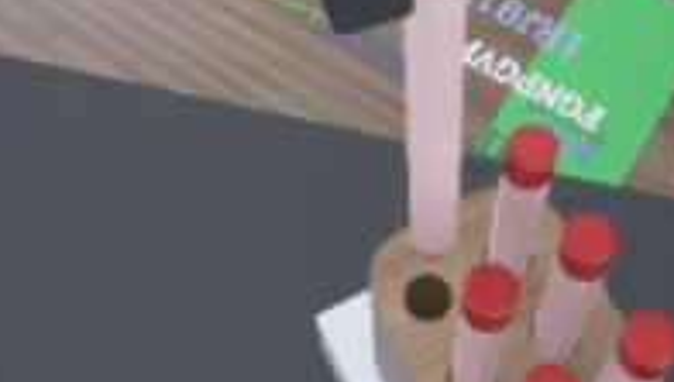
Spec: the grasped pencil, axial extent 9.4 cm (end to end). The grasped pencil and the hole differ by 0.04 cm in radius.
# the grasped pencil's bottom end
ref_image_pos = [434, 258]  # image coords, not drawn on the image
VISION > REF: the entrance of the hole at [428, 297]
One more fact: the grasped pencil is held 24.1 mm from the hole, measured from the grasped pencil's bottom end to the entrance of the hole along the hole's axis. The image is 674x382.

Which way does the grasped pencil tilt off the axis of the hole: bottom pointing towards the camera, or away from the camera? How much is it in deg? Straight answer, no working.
towards, 3.8 degrees
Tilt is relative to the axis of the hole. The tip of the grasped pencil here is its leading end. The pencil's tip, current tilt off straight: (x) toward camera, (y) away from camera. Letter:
x
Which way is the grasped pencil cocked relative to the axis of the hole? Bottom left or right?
right
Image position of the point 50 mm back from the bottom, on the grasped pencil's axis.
[434, 109]
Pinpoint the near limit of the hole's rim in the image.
[426, 322]
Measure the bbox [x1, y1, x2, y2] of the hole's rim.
[403, 273, 452, 322]
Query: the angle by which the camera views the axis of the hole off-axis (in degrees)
18.8 degrees
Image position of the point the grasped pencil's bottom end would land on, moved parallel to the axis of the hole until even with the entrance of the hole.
[430, 304]
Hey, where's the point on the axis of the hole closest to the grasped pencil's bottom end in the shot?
[431, 252]
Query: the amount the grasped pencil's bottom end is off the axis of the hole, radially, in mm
1.3 mm
